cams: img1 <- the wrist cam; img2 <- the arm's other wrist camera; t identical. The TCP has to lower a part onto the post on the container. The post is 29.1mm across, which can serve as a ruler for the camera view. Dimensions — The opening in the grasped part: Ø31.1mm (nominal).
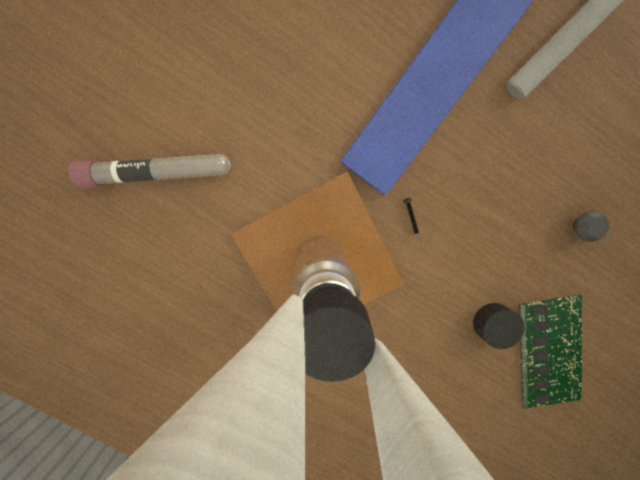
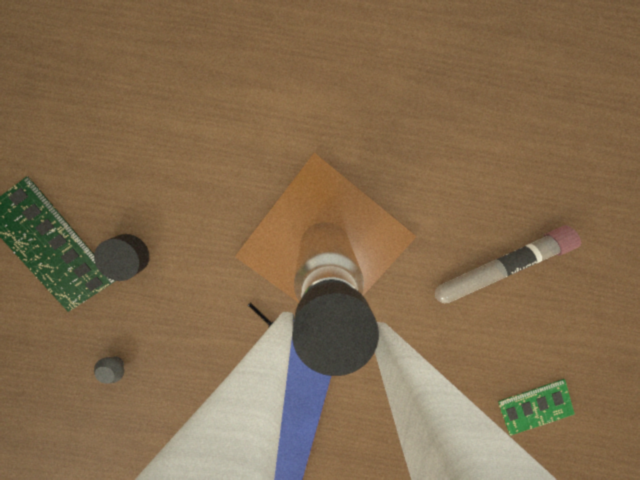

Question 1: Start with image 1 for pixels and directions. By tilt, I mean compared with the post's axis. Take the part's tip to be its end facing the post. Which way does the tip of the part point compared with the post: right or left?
Right

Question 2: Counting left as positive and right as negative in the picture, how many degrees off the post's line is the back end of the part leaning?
4°

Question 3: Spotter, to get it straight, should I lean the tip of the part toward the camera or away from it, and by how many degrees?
Away from the camera, 6°

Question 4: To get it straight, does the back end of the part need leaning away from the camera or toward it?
Toward the camera
